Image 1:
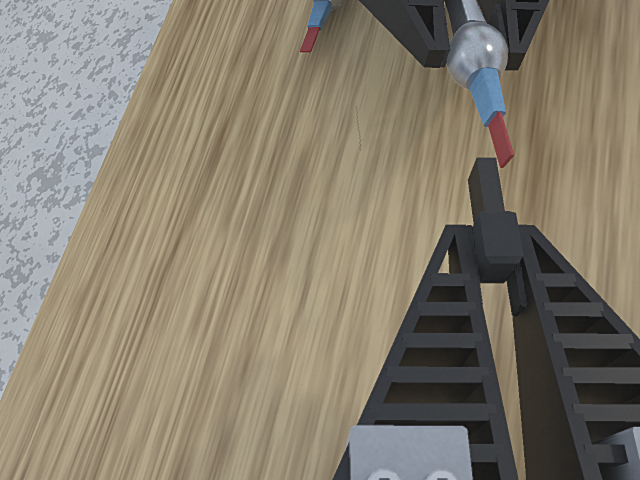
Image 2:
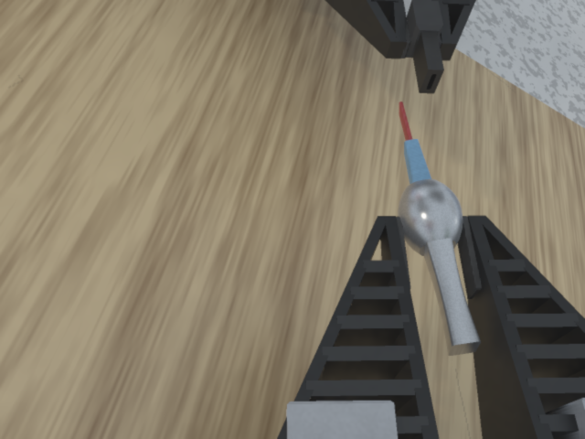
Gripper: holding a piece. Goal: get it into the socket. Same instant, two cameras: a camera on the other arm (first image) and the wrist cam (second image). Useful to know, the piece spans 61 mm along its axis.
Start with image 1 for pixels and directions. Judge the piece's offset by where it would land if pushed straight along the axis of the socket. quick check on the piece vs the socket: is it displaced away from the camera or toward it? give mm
away from the camera, 6.4 mm
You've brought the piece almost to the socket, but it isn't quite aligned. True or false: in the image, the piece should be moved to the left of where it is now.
True
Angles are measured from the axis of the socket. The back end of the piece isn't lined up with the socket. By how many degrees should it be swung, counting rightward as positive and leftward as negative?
+5°
